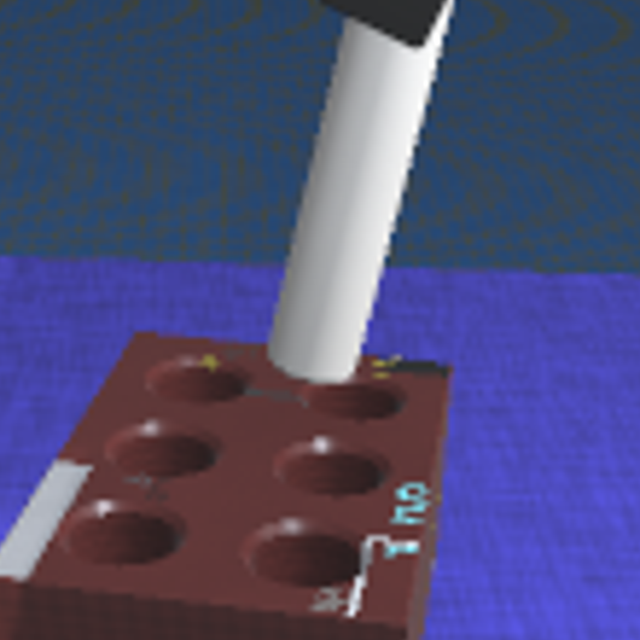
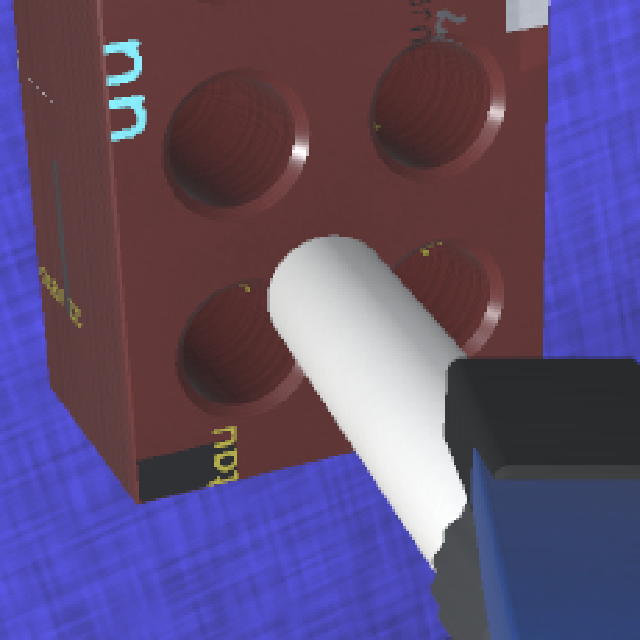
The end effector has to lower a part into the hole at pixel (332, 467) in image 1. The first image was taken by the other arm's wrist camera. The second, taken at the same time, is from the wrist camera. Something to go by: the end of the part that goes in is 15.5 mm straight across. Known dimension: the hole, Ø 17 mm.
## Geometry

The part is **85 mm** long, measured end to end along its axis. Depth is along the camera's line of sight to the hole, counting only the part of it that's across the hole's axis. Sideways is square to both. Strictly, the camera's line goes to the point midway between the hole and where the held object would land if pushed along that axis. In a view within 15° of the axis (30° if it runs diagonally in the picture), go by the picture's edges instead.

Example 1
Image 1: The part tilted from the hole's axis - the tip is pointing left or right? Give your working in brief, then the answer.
Tip at (310, 362)
50 mm back along its center line: (378, 94)
If it were straight, that would be at (326, 80)
The difference has a component of 52.4 px right
At about 6.22 px/mm, that's 52.4 / 6.22 = 8.4 mm
Its tail end leans asin(8.4 / 50) = 10° that way, so its tip points left
Final answer: Left

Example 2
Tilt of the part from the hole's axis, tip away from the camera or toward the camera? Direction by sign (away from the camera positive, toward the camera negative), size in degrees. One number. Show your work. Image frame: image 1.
If it were straight, the part would be seen about 66° from end-on
It's seen about 62° from end-on
Its tail end leans 66 - 62 = 4° toward the camera, so its tip points away from the camera
Final answer: 4

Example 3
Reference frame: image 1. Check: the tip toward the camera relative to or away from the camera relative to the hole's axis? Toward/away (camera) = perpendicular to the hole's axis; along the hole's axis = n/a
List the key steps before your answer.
Image 1: tip at (310, 362), hole at (332, 467)
Image 2: tip at (326, 292), hole at (236, 145)
Let g be the gap along the axis, d the offset away from image 1's camera, and s the offset to the right in image 1
s ≈ -4.9 mm
In image 1 it looks 17.5 mm out along the axis: 0.89 g + 0.46 d = 17.5
In image 2 it looks 7.8 mm across the axis (down is positive): 0.64 d + 0.77 s = 7.8
Solving: g = 10.3 mm, d = 18.1 mm
Final answer: Away

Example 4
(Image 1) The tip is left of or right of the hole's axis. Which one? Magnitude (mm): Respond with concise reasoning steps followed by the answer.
Tip at (310, 362), hole at (332, 467)
Gap along the axis ≈ 10.4 mm
Pushed straight in, it lands at (306, 417)
Its miss has a component of 28.9 px left
Scale that way ≈ 5.94 px/mm
Offset = 28.9 / 5.94 = 4.9 mm
Final answer: Left, 4.9 mm
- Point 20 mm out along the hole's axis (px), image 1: (339, 355)
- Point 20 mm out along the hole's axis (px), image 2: (303, 196)
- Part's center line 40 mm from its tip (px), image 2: (426, 422)
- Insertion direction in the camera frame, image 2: [-0.35, -0.35, 0.87]
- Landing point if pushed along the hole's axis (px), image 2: (292, 263)

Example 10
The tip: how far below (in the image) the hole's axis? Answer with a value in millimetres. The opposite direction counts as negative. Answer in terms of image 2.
7.2

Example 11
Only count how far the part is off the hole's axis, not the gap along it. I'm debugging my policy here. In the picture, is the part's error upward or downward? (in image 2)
Downward
